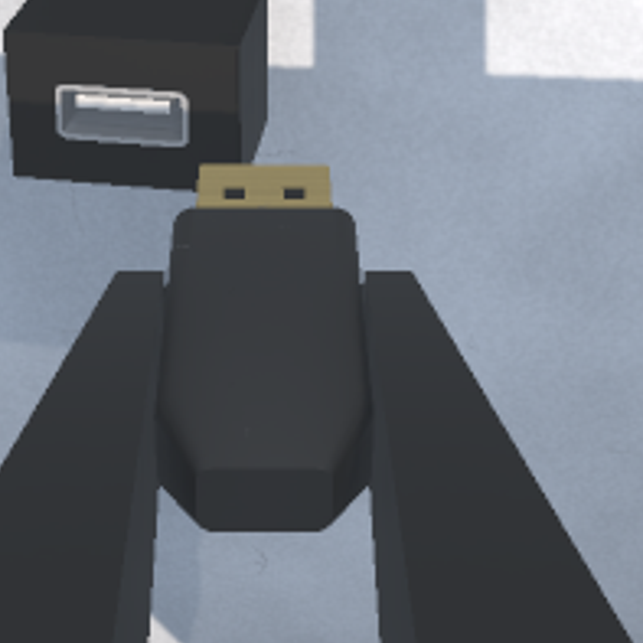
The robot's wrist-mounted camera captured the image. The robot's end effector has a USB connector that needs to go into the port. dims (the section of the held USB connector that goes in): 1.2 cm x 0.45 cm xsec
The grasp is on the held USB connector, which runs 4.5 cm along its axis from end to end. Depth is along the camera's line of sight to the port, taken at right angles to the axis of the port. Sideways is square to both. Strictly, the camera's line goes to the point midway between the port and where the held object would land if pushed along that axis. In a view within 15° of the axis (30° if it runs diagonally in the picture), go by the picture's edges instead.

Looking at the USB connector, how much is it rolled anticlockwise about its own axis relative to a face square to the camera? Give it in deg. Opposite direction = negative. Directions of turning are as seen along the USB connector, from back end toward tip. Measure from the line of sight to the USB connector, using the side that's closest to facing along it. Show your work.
Across its tip, its midline runs from (199, 184) to (329, 184)
Square to the camera, that would run from (199, 184) to (329, 184)
So it's rolled about 0°
Answer: 0
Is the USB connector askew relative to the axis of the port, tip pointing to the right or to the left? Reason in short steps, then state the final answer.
Tip at (264, 184)
30 mm back along its center line: (264, 373)
If it were straight, that would be at (203, 369)
The difference has a component of 56.7 px to the right
At about 13.03 px/mm, that's 56.7 / 13.03 = 4.4 mm
Its back end leans asin(4.4 / 30) = 8° that way, so its tip points to the left
Answer: Left
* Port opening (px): (121, 115)
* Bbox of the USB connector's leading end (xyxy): [199, 163, 329, 205]
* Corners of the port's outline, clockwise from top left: (60, 89), (181, 97), (182, 142), (62, 133)
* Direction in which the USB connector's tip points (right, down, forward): [0.00, -0.37, 0.93]
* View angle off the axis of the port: 30 degrees
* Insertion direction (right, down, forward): [0.16, -0.37, 0.92]
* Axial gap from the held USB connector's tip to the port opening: 10.5 mm
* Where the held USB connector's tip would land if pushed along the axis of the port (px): (280, 133)
